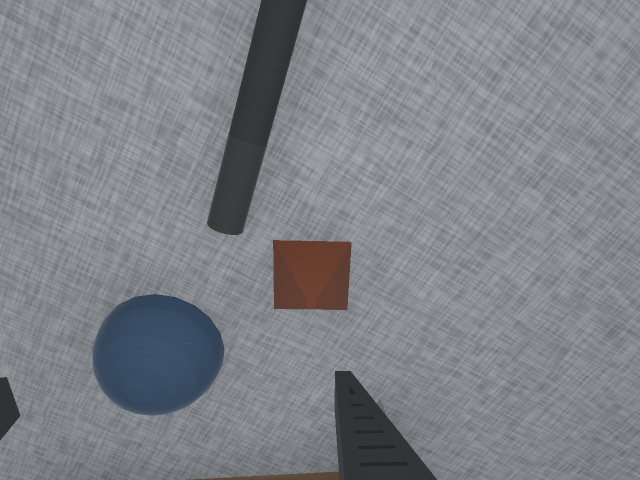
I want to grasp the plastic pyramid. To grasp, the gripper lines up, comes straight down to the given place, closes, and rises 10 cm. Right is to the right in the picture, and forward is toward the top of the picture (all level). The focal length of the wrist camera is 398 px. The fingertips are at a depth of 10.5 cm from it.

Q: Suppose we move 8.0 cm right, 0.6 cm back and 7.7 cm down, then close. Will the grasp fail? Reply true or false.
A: true

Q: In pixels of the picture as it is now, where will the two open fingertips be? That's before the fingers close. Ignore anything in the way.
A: (317, 282) and (501, 279)

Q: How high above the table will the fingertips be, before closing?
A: 1.5 cm

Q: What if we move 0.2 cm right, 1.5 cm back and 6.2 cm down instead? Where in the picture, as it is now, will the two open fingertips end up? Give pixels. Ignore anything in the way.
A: (130, 319) and (330, 316)
